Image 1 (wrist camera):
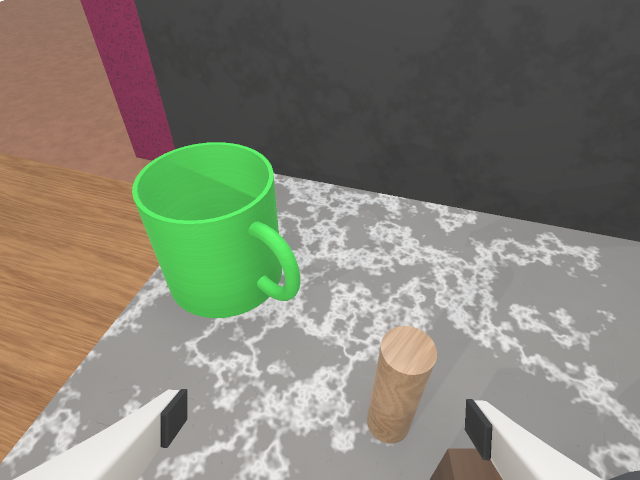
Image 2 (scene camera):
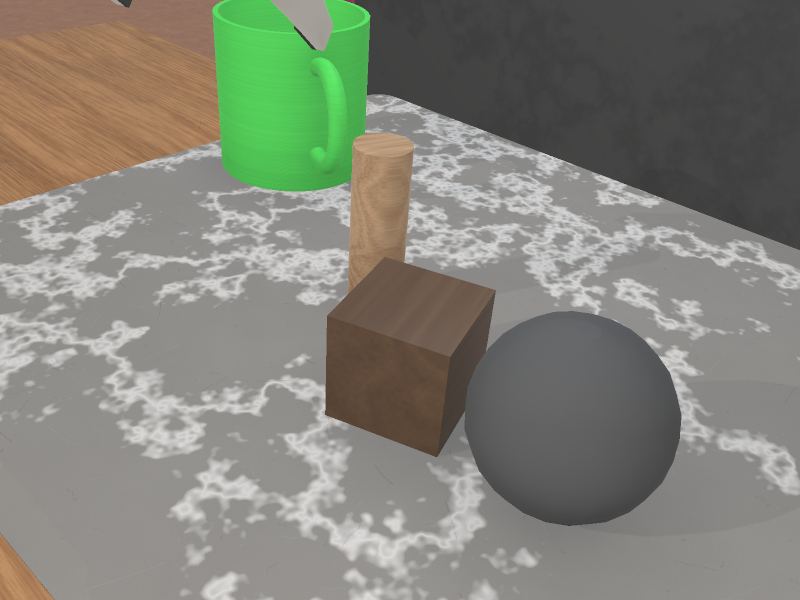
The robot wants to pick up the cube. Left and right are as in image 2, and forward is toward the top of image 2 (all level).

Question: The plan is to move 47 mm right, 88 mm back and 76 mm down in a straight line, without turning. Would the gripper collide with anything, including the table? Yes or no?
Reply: No
